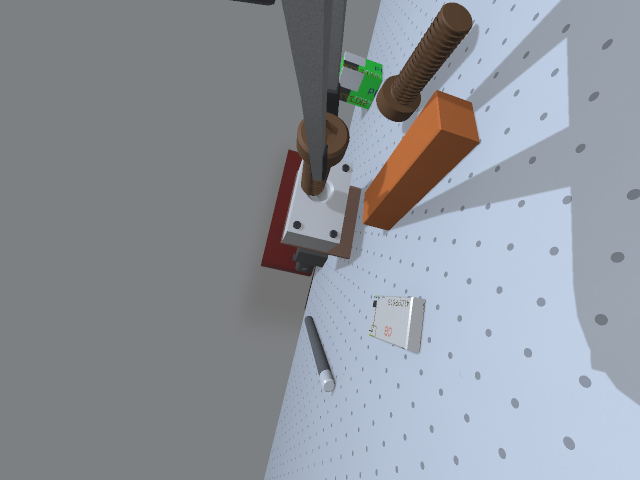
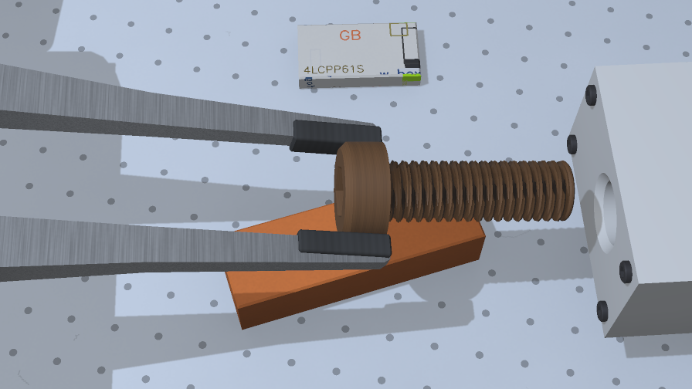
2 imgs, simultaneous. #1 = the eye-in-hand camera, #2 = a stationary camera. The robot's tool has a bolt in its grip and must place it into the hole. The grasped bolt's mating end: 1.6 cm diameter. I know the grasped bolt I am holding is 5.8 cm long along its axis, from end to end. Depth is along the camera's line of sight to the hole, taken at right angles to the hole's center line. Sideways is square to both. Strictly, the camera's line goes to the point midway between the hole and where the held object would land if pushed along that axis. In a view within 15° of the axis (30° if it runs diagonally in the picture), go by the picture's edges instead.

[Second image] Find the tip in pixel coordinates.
(565, 190)
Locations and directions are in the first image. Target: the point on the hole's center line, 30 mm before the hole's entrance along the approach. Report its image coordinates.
(330, 170)
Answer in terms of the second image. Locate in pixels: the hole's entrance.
(604, 213)
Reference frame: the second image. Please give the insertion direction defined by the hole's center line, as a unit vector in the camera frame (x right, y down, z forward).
[1.00, -0.05, 0.04]
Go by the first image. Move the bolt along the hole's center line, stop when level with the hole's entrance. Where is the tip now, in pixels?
(309, 191)
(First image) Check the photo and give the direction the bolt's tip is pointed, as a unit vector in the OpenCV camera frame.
[-0.12, 0.23, 0.97]
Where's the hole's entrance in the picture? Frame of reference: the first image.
(319, 188)
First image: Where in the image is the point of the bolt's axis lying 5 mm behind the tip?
(313, 181)
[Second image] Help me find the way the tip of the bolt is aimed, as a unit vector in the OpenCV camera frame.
[0.99, 0.00, 0.14]
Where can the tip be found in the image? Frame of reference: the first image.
(312, 185)
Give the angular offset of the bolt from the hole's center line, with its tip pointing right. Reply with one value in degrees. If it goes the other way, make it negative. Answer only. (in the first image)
6.1
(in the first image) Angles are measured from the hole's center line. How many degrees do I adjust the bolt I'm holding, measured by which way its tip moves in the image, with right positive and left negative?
-6.1°
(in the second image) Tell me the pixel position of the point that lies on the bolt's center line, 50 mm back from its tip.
(372, 191)
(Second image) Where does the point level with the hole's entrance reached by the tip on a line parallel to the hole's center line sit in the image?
(608, 188)
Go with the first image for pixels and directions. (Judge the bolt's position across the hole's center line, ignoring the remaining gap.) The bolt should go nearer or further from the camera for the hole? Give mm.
Further, 5.4 mm.
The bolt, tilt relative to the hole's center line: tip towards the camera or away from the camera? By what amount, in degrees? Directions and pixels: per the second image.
Away, 5.8°
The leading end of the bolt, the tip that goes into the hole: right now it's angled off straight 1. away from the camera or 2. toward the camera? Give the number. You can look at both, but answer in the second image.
1
